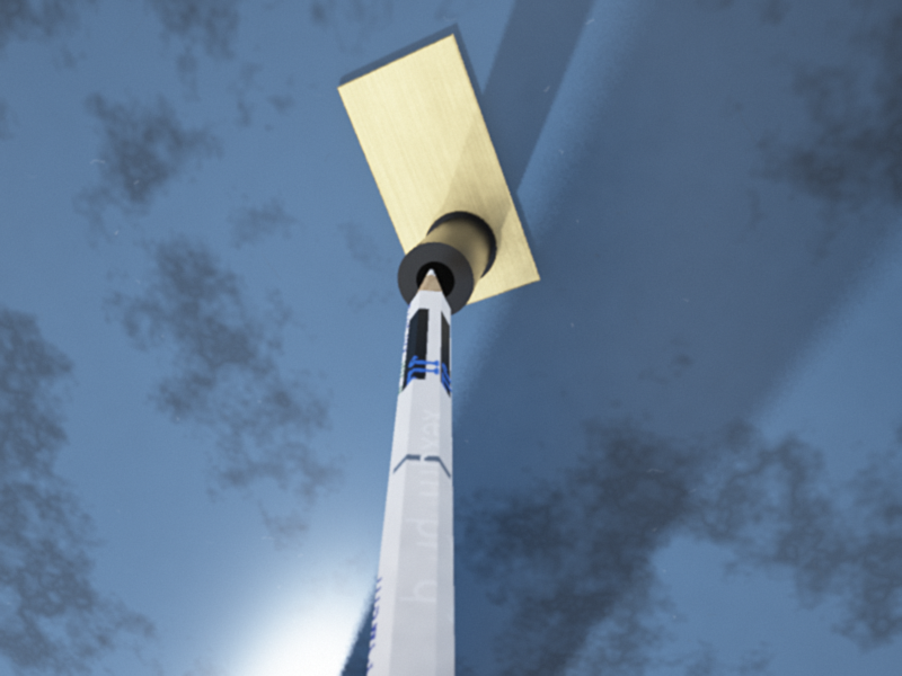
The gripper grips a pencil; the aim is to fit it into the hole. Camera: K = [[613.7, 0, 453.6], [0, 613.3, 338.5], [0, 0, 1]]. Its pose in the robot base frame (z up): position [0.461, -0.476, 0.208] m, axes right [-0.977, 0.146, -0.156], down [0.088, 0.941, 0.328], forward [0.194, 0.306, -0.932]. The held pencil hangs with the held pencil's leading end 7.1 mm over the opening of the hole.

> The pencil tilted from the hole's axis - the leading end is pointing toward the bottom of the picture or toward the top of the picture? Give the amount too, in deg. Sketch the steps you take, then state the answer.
Leading end at (431, 271)
50 mm back along its center line: (425, 384)
If it were straight, that would be at (378, 333)
The difference has a component of 51.4 px toward the bottom of the picture
At about 5.08 px/mm, that's 51.4 / 5.08 = 10.1 mm
Its rear end leans asin(10.1 / 50) = 12° that way, so its leading end points toward the top of the picture
So: Up, 12°
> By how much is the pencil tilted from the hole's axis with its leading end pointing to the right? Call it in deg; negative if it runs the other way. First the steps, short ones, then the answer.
Leading end at (431, 271)
50 mm back along its center line: (425, 384)
If it were straight, that would be at (378, 333)
The difference has a component of 43.4 px to the right
At about 5.32 px/mm, that's 43.4 / 5.32 = 8.2 mm
Its rear end leans asin(8.2 / 50) = 9° that way, so its leading end points to the left
So: -9
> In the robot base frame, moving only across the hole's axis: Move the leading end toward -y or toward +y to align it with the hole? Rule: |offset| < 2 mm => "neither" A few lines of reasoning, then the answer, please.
Move to the right ≈ -0.3 mm, along [-0.99, 0.15, 0.00]
Move toward the bottom of the picture ≈ 4.2 mm, along [0.15, 0.99, 0.00]
y: -0.3 × 0.15 + 4.2 × 0.99 = 4.1 mm
So: +y
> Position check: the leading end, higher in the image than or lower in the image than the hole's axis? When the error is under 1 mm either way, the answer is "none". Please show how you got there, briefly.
Leading end at (431, 271), hole at (435, 280)
Gap along the axis ≈ 7.1 mm
Pushed straight in, it lands at (436, 265)
Its miss has a component of 15.4 px toward the top of the picture
Scale that way ≈ 3.64 px/mm
Offset = 15.4 / 3.64 = 4.2 mm
So: Higher
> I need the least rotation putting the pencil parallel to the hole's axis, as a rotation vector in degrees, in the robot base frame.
[13, 8, 0]
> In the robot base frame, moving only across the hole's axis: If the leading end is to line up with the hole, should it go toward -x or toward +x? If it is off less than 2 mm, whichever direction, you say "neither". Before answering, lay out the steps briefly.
Move to the right ≈ -0.3 mm, along [-0.99, 0.15, 0.00]
Move toward the bottom of the picture ≈ 4.2 mm, along [0.15, 0.99, 0.00]
x: -0.3 × -0.99 + 4.2 × 0.15 = 0.9 mm
So: neither
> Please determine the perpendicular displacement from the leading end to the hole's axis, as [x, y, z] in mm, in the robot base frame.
[0.9, 4.1, 0.0]
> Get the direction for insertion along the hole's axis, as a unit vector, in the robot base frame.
[0.00, 0.00, -1.00]
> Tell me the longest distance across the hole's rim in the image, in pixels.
40 px
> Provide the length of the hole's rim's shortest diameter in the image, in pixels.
37 px
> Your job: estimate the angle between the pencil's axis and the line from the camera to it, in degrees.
25°
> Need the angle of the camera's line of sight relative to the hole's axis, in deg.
18°
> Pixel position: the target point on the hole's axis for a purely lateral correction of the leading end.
(430, 287)
